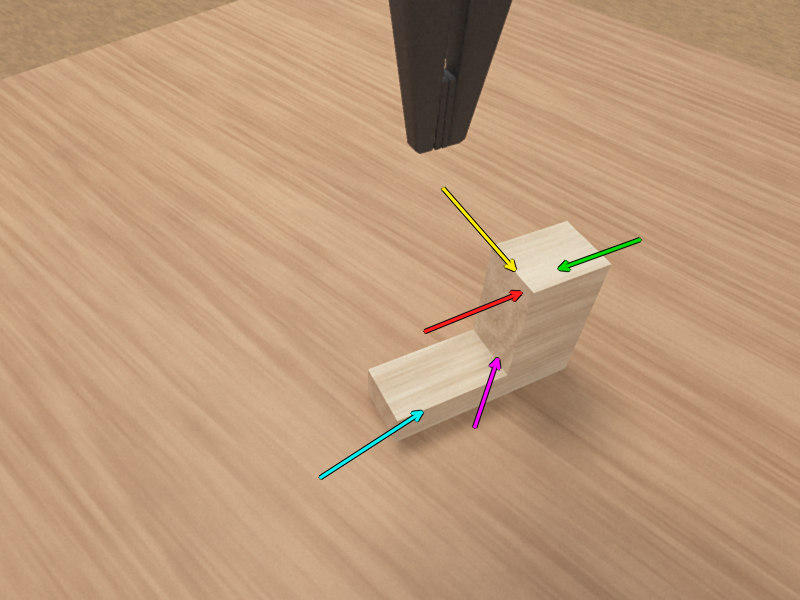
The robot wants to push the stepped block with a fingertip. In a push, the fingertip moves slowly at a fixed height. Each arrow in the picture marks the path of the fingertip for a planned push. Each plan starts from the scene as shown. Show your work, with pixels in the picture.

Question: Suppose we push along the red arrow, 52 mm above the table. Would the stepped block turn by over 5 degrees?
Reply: Center of mass: [506, 331]
Path: [425, 331] to [520, 293]
The line of the push goes through the center of mass.
That leaves almost no lever to turn it.
Answer: No

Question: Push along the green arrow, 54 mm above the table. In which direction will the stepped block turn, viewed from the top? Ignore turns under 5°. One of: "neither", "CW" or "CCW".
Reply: Center of mass: [506, 331]
Path: [639, 239] to [560, 268]
Looking along the push, its line passes 3 mm right of the center of mass.
That leaves almost no lever to turn it.
Answer: neither

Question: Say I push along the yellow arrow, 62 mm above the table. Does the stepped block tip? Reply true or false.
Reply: Center of mass: [506, 331]
Path: [443, 188] to [514, 269]
The push is 62 mm up, and the edge of the base is 14 mm past the center of mass.
Tipping takes table friction over about 0.2, and most tables have more.
Answer: true
